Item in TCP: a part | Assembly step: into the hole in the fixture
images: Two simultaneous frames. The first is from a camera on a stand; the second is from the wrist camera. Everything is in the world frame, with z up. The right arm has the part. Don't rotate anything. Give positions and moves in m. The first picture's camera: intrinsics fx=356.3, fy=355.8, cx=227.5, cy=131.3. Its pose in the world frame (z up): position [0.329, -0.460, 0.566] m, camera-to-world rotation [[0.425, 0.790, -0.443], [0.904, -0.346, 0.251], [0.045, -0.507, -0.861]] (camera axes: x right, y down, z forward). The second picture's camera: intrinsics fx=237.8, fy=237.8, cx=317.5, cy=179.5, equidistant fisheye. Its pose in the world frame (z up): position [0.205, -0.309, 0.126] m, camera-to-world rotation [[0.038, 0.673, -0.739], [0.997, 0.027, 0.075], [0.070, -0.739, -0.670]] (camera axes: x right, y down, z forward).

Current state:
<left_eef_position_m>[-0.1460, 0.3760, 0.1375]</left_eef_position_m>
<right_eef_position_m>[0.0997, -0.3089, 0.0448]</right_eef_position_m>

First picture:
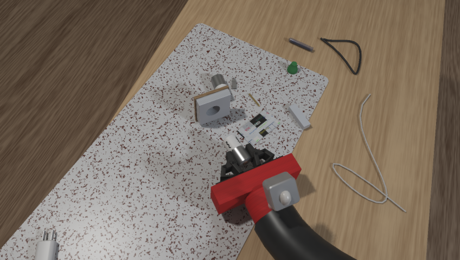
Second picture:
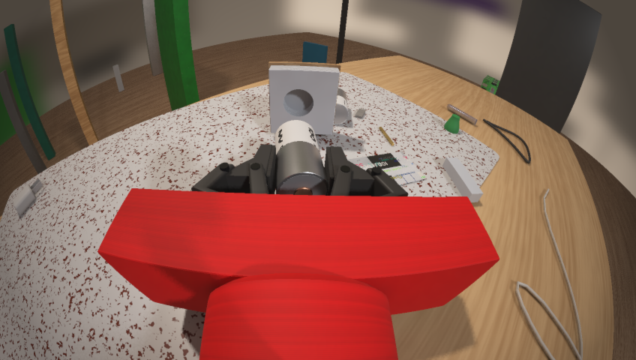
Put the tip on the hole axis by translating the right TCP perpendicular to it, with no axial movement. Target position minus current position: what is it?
[0.0000, 0.0002, -0.0052]

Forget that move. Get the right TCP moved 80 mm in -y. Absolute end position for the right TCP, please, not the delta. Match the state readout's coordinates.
[0.0997, -0.3889, 0.0448]
